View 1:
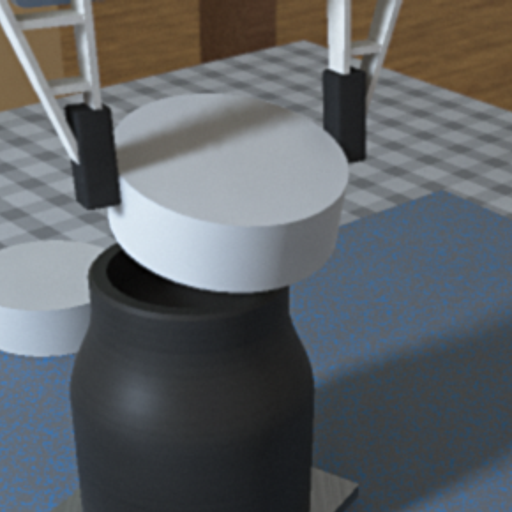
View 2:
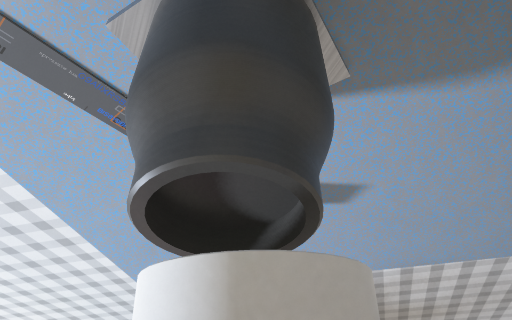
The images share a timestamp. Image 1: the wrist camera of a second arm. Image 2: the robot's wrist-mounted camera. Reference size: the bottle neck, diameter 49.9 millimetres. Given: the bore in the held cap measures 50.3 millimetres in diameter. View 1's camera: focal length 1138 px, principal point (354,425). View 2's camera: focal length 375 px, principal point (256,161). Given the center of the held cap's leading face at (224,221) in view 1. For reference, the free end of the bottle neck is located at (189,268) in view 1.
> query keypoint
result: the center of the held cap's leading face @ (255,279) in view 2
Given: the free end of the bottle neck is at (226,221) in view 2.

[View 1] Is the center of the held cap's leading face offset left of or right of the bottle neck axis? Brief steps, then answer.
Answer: Leading end at (224,221), bottle neck at (189,268)
Gap along the axis ≈ 13.4 mm
Pushed straight on, it lands at (225,270)
Its miss has a component of 35.5 px right
Scale that way ≈ 4.04 px/mm
Offset = 35.5 / 4.04 = 8.8 mm
Answer: right
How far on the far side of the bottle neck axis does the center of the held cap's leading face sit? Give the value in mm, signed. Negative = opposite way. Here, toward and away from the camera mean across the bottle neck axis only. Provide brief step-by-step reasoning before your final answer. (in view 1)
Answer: View 1: leading end at (224,221), bottle neck at (189,268)
View 2: leading end at (255,279), bottle neck at (226,221)
Let g be the gap along the axis, d the offset away from view 1's camera, and s the offset to the right in view 1
s ≈ 8.8 mm
In view 1 it looks 11.2 mm out along the axis: 0.89 g + 0.45 d - 0.01 s = 11.2
In view 2 it looks 13.6 mm out along the axis: 0.85 g - 0.49 d + 0.17 s = 13.6
Solving: g = 13.4 mm, d = -1.4 mm
Answer: -1.4
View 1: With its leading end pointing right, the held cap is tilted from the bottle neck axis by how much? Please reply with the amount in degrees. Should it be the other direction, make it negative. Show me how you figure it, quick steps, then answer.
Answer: Leading end at (224,221)
10 mm back along its center line: (228,186)
If it were straight, that would be at (223,182)
The difference has a component of 4.1 px right
At about 4.24 px/mm, that's 4.1 / 4.24 = 1.0 mm
Its rear end leans asin(1.0 / 10) = 6° that way, so its leading end points left
Answer: -6
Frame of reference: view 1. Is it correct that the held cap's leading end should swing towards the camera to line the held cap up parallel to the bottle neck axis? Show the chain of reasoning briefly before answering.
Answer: Leading end at (224,221)
10 mm back along its center line: (228,186)
If it were straight, that would be at (223,182)
The difference has a component of 3.2 px towards the camera
At about 1.67 px/mm, that's 3.2 / 1.67 = 1.9 mm
Its rear end leans asin(1.9 / 10) = 11° that way, so its leading end points away from the camera
Answer: yes
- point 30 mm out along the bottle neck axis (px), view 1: (185,153)
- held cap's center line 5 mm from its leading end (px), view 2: (255,301)
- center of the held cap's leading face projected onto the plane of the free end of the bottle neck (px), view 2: (255,231)
